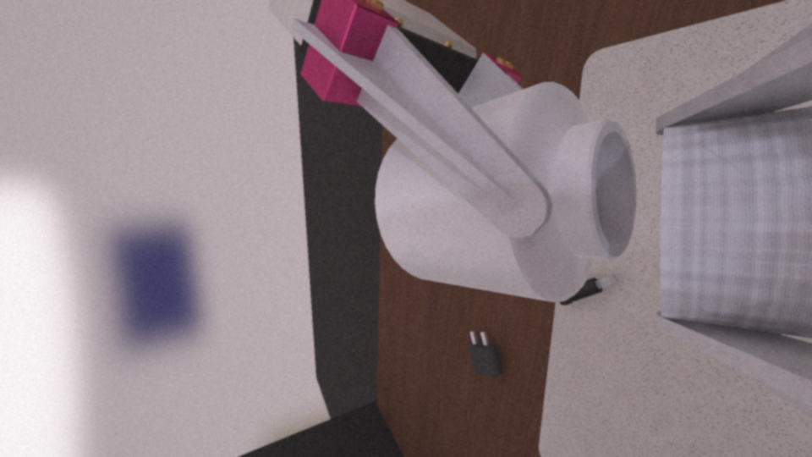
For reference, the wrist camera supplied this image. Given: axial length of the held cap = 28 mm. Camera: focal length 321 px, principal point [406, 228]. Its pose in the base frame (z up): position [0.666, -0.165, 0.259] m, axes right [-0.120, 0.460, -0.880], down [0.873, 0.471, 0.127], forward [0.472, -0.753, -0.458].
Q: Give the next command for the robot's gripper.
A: Tilt the held cap's rear end 10 degrees toward the camera, pivoting on its leading end. Shift the held cap 10.1 mm up in the image and 2.3 mm away from the camera. Then slide it straight on.

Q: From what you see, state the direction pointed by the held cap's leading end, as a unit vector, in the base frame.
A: [0.38, -0.84, 0.38]

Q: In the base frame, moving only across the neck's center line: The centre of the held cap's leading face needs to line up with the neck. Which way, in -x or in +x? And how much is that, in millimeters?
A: -x, 8.5 mm

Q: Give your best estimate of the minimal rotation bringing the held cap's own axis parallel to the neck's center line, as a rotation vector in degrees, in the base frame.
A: [8, 5, 2]

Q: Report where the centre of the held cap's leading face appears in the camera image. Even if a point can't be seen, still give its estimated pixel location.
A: [663, 222]

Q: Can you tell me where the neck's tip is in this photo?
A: [616, 189]

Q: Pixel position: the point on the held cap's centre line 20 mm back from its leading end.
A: [773, 222]

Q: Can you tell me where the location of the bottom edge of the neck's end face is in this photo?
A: [617, 256]

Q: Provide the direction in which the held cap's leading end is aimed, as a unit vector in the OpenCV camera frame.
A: [-0.77, -0.01, 0.64]

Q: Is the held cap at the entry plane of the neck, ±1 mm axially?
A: no

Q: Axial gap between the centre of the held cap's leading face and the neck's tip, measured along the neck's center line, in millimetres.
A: 11.5 mm

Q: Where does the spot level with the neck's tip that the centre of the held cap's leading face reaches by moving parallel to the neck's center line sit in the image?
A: [614, 223]

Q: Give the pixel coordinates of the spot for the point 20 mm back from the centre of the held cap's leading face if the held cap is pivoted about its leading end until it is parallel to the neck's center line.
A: [775, 221]

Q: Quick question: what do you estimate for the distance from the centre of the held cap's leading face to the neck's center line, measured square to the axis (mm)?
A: 10.3 mm
